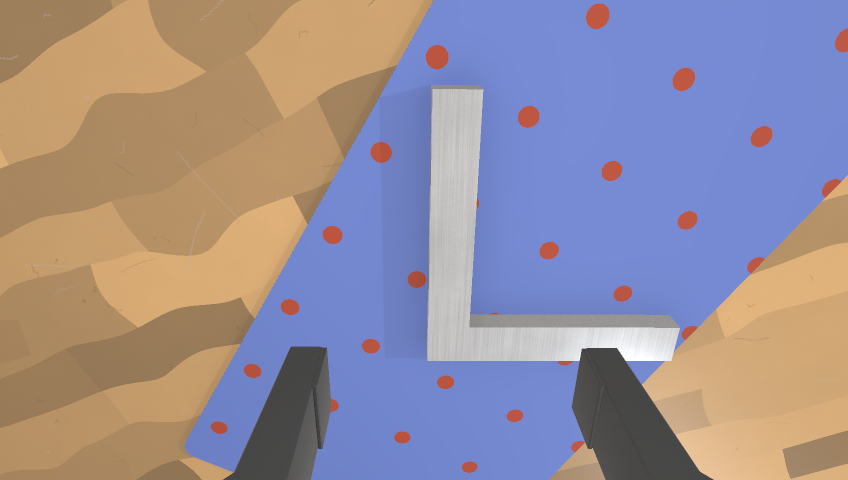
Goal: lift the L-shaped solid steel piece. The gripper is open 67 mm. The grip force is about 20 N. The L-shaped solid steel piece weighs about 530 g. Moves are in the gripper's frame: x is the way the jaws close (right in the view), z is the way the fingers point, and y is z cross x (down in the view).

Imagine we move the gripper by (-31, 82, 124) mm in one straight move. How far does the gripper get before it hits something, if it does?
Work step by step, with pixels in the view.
Path of the gripper's tip: (453, 377) to (376, 348)
Height above the table: 125 mm to 1 mm
After 139 mm, a finger hits the L-shaped solid steel piece at (442, 360).
Answer: About 139 mm
